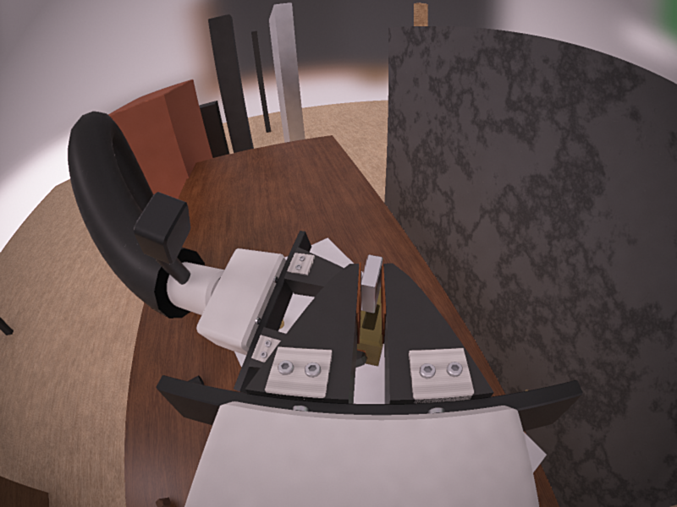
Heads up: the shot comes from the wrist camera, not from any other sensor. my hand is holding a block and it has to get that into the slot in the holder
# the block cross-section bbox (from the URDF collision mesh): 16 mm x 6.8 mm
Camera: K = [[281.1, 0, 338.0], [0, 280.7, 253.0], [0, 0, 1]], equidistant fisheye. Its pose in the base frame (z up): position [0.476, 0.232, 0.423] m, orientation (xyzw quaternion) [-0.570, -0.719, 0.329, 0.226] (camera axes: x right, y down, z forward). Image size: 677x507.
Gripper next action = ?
It's lined up and straight, so push it straight in.

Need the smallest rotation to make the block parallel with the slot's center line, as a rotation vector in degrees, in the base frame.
[0, 0, 0]

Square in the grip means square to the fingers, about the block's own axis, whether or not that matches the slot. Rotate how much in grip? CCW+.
+12°

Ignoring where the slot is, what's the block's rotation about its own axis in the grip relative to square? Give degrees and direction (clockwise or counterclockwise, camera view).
12° clockwise

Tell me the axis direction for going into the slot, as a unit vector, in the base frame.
[-0.20, 0.00, -0.98]

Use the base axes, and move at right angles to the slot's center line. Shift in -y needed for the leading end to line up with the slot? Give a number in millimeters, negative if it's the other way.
+0.1

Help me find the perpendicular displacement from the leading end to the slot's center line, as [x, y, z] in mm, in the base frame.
[0.0, -0.1, 0.0]

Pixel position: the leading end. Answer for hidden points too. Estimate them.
(371, 298)

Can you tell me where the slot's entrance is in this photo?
(371, 316)

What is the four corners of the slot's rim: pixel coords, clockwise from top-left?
(368, 302), (380, 304), (374, 330), (361, 328)

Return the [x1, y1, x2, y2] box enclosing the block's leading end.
[362, 284, 379, 312]

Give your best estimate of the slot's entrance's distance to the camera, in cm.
16.5 cm

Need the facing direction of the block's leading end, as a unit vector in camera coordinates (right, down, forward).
[0.09, 0.58, 0.81]

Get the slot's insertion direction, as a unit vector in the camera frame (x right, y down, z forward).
[0.10, 0.58, 0.81]

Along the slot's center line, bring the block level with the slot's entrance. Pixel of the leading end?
(371, 316)
